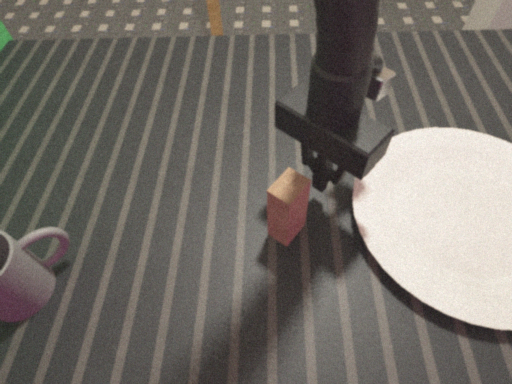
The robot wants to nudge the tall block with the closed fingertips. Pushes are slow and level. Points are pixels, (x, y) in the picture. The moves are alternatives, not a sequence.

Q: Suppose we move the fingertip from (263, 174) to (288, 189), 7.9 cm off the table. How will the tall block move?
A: It starts to tip over.

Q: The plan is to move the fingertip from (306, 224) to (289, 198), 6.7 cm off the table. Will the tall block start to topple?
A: Yes
